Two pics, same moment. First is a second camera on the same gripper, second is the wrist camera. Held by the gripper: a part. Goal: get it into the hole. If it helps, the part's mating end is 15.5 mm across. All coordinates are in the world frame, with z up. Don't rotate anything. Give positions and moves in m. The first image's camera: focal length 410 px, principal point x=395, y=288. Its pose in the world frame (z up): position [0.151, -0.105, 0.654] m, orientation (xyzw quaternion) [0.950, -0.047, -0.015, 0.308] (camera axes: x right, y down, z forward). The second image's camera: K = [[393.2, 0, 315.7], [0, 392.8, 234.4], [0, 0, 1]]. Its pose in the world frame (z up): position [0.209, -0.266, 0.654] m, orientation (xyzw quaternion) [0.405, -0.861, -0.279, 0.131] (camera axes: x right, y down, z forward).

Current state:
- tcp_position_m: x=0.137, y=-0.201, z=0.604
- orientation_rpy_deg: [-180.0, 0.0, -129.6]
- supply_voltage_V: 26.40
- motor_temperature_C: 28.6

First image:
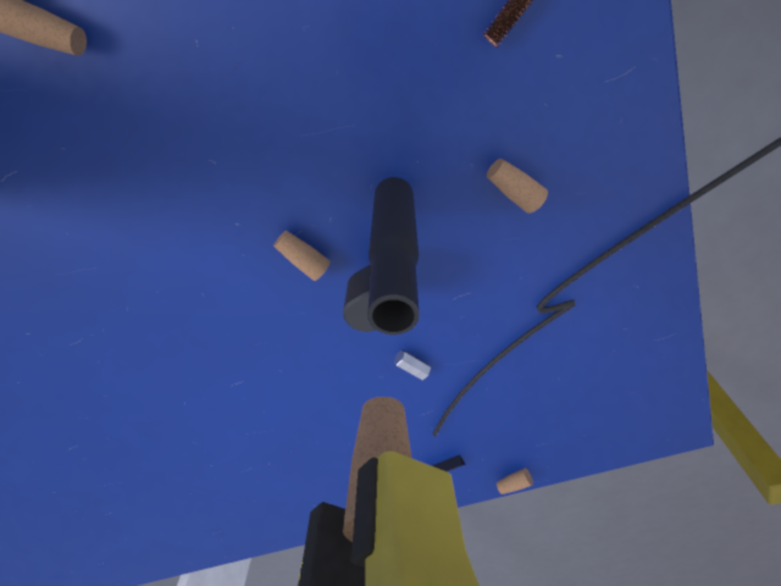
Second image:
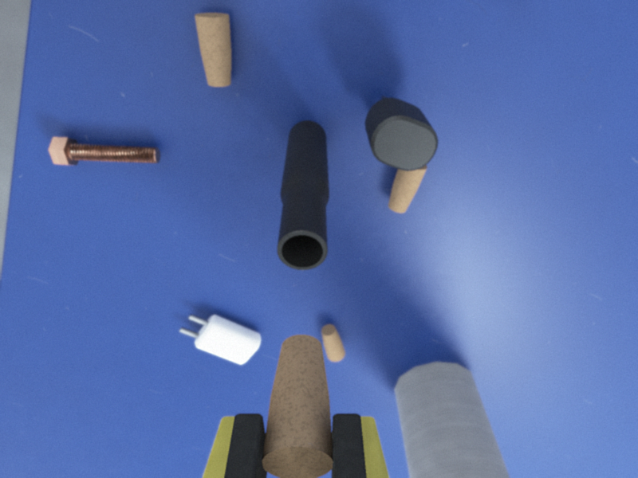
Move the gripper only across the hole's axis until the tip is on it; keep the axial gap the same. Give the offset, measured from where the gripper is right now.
x=0.003, y=-0.001, z=0.000
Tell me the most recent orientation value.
[-180.0, 0.0, -129.6]
